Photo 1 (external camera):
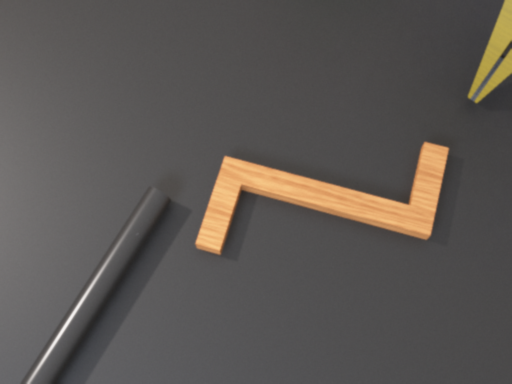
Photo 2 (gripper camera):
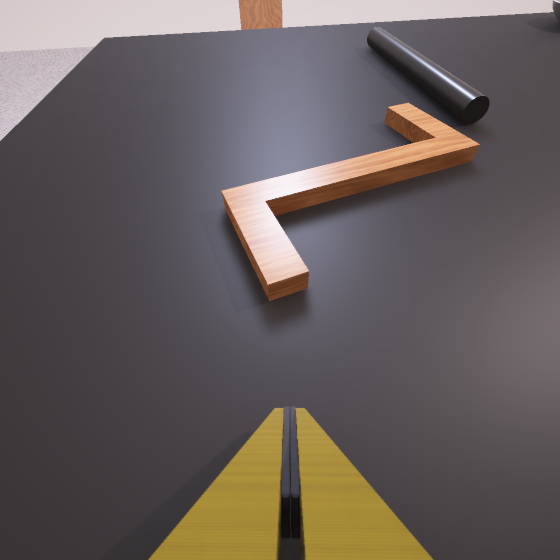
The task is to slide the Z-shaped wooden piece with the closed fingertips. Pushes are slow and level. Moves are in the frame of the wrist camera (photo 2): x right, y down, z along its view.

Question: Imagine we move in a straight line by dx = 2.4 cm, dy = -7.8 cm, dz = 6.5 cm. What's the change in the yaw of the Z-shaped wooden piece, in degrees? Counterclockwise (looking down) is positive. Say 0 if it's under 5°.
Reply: 0

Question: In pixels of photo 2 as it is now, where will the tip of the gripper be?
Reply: (332, 217)

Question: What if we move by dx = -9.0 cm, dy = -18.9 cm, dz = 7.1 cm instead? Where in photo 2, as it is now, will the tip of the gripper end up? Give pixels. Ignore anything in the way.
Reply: (122, 18)

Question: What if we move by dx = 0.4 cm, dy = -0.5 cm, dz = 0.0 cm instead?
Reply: (303, 405)

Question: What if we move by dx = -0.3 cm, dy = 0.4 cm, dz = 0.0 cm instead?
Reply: (279, 432)
